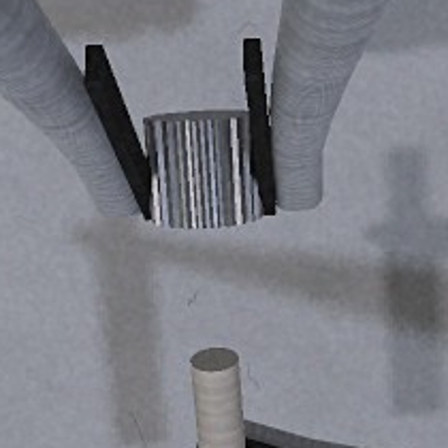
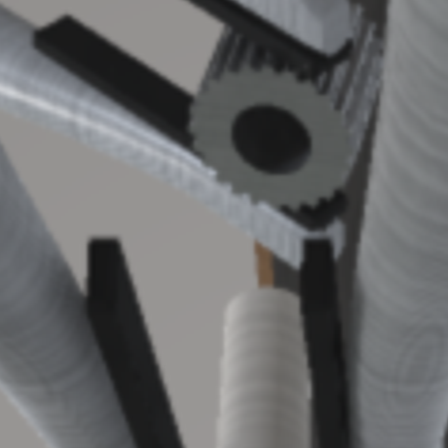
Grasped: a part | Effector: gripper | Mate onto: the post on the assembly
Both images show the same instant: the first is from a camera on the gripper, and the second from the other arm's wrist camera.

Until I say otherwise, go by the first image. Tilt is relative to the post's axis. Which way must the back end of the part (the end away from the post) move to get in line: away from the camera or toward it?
Toward it
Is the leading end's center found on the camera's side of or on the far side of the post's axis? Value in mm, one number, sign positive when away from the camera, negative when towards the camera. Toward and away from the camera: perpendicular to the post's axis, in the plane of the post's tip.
-0.5
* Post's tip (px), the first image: (214, 359)
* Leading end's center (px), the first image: (207, 217)
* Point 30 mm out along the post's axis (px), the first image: (197, 167)
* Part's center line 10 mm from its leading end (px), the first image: (202, 145)
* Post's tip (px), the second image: (268, 320)
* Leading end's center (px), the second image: (271, 140)
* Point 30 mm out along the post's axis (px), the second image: (278, 98)
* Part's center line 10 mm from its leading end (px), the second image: (295, 75)
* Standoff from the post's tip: 22.8 mm
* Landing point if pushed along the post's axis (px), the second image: (263, 312)
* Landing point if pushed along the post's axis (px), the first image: (219, 360)
